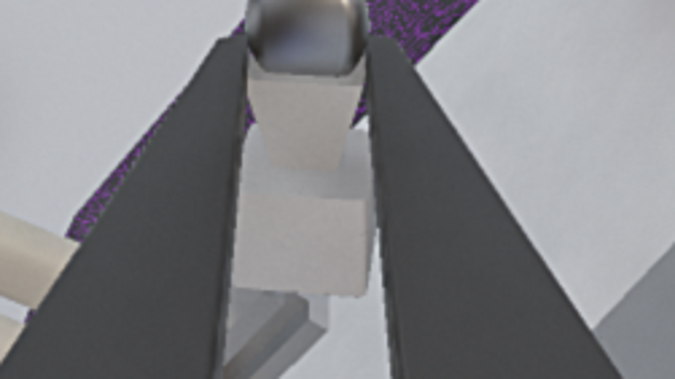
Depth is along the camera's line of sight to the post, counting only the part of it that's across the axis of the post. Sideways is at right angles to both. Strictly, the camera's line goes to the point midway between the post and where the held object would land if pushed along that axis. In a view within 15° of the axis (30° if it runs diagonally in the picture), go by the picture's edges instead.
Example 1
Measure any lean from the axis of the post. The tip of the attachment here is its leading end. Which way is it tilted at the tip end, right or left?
right
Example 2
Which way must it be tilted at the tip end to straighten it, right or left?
left
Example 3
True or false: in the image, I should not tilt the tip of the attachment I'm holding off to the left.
False
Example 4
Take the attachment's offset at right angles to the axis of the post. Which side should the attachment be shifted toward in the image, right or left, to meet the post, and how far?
Right, 2 mm
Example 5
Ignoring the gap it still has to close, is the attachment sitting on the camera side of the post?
Yes
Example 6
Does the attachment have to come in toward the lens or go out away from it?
out
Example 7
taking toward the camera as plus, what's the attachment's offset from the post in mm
+3 mm
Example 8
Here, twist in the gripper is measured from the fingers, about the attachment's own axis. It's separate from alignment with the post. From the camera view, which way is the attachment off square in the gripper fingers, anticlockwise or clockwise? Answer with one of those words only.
clockwise
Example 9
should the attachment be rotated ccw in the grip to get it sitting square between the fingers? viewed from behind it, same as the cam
yes
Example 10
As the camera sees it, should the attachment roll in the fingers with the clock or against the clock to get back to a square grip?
against the clock
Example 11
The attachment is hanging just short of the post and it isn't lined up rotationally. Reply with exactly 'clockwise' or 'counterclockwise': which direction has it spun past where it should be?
clockwise
